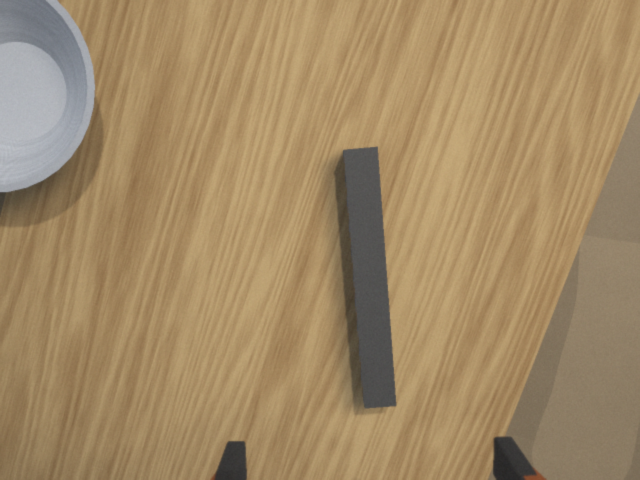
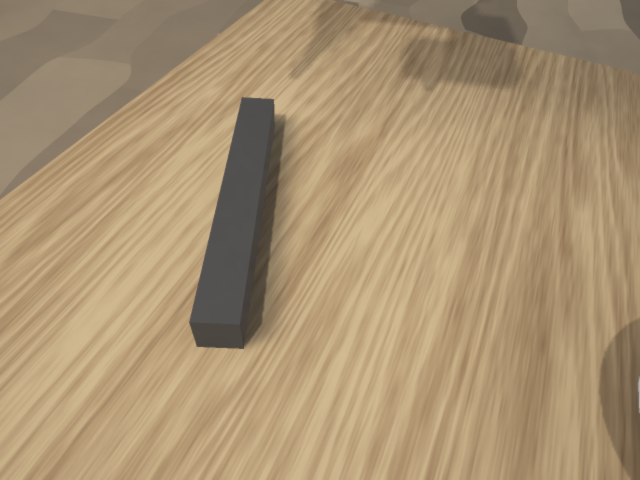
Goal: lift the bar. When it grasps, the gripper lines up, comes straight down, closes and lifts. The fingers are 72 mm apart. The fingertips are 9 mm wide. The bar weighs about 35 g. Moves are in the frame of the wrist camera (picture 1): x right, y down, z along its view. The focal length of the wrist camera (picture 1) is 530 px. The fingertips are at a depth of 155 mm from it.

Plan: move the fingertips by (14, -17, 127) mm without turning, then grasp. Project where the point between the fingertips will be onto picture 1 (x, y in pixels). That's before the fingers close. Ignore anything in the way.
(373, 326)

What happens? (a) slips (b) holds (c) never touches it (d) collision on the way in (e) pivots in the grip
b

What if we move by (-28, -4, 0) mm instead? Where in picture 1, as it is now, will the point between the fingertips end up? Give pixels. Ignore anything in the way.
(274, 445)

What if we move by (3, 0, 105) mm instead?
(356, 369)

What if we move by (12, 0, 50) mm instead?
(388, 405)
